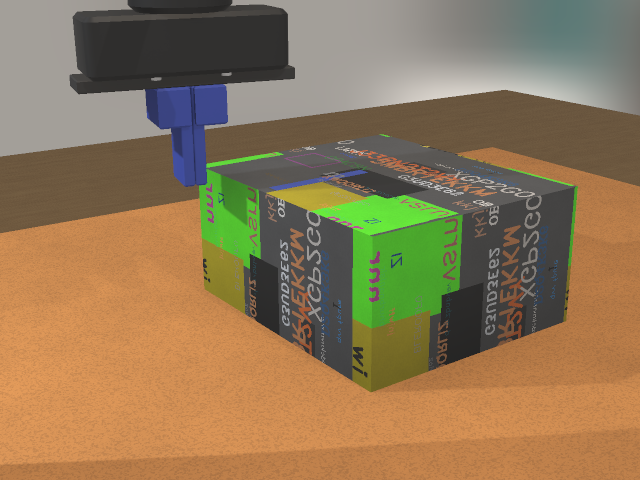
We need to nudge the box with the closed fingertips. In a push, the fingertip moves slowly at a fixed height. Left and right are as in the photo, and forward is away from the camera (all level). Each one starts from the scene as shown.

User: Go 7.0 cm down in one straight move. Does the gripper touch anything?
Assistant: Yes

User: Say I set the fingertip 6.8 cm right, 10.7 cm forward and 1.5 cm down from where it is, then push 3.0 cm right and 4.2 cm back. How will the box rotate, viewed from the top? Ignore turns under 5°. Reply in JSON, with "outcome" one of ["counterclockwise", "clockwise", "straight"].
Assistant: {"outcome": "clockwise"}

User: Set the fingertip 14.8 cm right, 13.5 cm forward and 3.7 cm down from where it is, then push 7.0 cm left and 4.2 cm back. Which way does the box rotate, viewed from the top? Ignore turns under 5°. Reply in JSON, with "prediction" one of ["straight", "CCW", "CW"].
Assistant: {"prediction": "CCW"}

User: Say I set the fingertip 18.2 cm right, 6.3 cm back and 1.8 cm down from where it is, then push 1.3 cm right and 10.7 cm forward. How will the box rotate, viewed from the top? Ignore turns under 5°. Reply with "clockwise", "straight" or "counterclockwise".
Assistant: counterclockwise

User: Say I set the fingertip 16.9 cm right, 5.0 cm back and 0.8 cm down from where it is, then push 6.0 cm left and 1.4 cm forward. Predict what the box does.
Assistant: It slides, and turns clockwise by about 15° (seen from above).
